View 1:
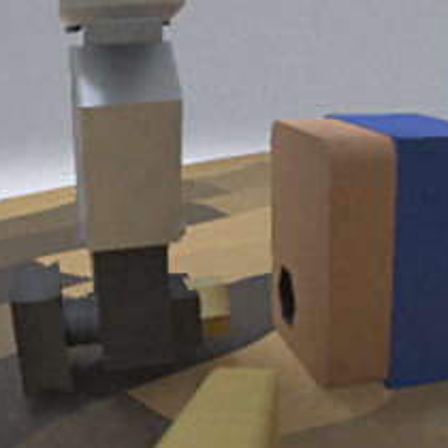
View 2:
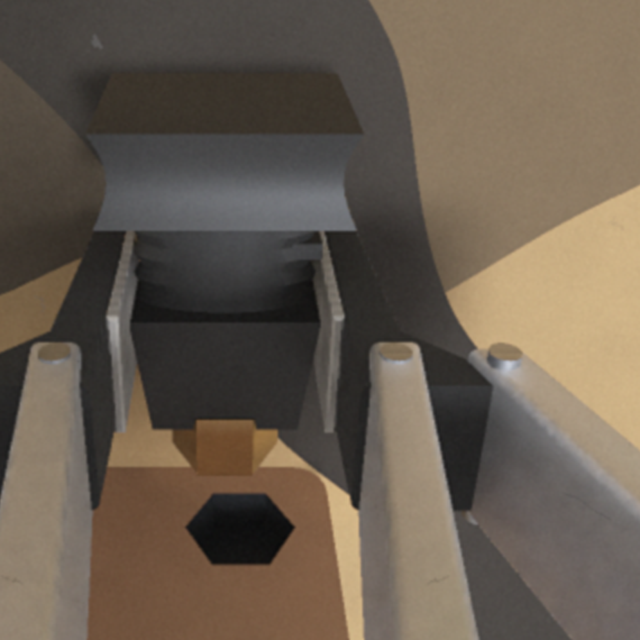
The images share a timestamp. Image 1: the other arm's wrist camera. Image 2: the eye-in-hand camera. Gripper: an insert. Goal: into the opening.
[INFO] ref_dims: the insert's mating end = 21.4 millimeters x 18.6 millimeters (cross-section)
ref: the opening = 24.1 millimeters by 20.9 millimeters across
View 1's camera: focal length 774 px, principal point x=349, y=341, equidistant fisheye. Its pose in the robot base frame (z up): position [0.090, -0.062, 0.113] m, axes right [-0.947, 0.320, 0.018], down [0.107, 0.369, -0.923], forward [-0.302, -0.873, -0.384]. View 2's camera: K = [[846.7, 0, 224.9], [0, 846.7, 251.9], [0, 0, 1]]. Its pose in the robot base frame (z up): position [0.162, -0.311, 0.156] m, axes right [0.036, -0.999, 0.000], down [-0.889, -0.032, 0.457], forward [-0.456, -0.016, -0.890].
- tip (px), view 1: x=225, y=304
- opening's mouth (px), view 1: x=286, y=296
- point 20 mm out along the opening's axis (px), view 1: x=232, y=302
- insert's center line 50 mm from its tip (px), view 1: x=83, y=320
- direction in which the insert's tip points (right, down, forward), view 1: [0.94, -0.12, 0.33]
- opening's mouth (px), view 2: x=240, y=527
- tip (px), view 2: x=224, y=446
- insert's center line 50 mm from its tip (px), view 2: x=224, y=224
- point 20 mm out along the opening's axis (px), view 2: x=241, y=455
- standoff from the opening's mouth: 23 mm
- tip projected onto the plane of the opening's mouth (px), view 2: x=224, y=530
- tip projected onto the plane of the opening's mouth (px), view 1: x=289, y=297

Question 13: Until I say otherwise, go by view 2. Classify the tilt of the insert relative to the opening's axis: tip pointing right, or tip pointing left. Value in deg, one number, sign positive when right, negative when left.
0

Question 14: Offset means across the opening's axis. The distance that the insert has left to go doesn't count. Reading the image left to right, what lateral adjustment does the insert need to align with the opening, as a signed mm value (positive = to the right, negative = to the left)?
+3 mm

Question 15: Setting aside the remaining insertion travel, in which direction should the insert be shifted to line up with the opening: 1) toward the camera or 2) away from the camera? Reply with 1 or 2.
2
